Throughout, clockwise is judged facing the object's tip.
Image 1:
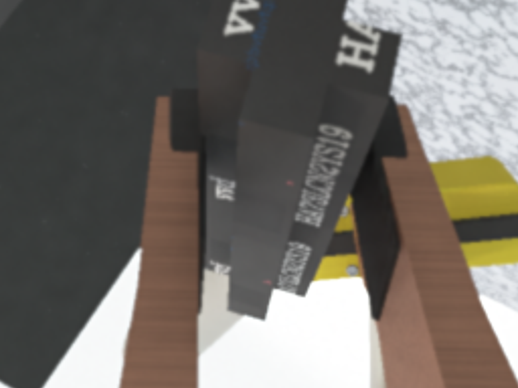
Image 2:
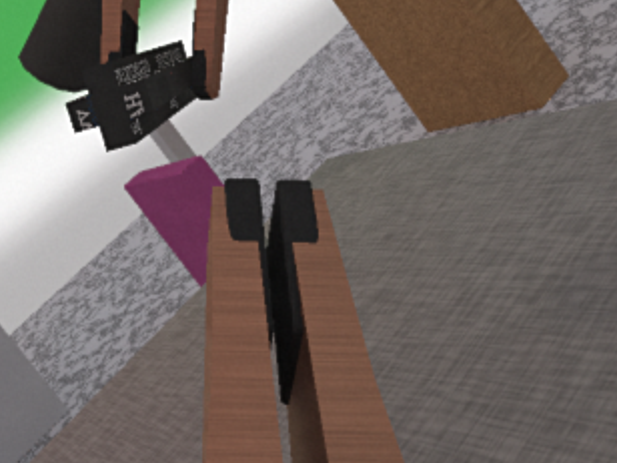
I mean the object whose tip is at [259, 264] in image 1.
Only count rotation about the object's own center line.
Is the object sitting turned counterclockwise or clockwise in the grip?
counterclockwise
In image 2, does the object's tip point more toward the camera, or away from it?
toward
